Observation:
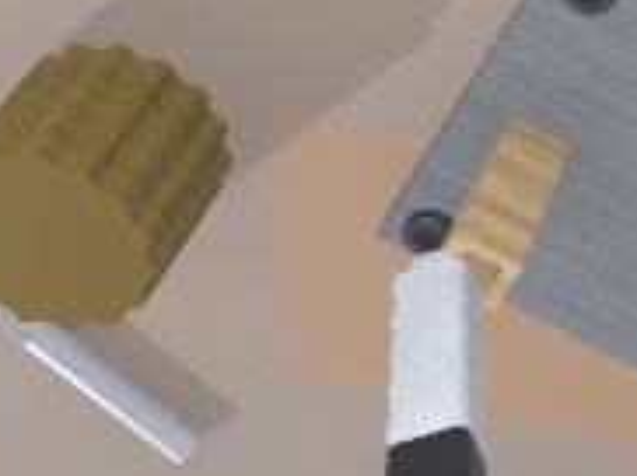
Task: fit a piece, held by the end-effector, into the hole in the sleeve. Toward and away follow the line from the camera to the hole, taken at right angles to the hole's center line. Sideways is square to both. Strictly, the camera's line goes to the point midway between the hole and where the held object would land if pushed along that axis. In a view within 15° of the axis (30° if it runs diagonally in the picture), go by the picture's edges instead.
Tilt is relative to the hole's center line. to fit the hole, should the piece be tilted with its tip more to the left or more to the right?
right
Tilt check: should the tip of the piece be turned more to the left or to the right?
right
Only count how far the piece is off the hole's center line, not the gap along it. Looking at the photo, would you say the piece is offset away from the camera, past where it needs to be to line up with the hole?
No
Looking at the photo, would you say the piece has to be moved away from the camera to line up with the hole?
Yes
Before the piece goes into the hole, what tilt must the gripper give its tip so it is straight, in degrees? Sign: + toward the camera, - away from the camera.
+10°
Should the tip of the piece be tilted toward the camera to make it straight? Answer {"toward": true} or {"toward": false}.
{"toward": true}
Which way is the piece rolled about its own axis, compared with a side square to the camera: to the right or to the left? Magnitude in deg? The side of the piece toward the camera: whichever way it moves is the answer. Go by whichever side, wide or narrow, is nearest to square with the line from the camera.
Unclear from this view: probably between 27 degrees left and 3 degrees right. I'd look again from closer, or from another side.
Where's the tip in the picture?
(438, 262)
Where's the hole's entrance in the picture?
(475, 271)
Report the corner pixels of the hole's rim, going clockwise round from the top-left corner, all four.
(466, 249), (502, 268), (485, 293), (448, 275)
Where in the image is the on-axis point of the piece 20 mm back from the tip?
(437, 377)
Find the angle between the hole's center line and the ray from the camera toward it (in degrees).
43
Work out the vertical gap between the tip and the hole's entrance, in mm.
6.7
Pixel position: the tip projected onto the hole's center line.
(458, 310)
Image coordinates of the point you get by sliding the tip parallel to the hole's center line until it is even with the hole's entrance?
(456, 224)
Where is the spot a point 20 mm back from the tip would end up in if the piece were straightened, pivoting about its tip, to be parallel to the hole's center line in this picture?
(378, 387)
